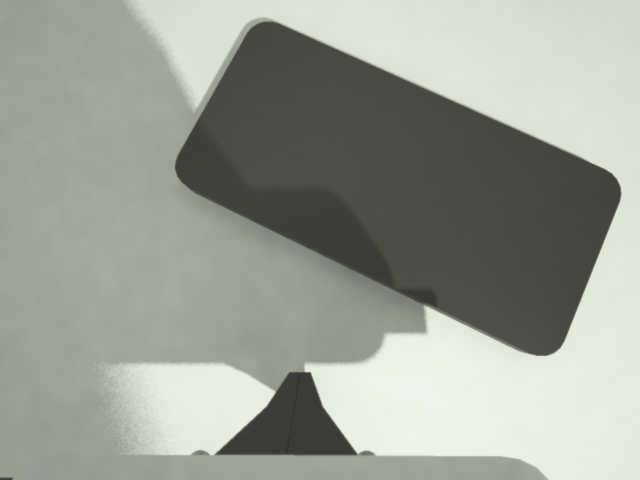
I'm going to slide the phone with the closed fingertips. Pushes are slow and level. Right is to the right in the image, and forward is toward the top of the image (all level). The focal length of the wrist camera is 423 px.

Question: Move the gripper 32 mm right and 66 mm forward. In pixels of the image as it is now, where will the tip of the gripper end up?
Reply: [385, 207]

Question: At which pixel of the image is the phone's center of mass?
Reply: [394, 181]

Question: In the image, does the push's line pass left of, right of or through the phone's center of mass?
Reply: Through it

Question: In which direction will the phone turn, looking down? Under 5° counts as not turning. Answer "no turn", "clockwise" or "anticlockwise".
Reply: no turn
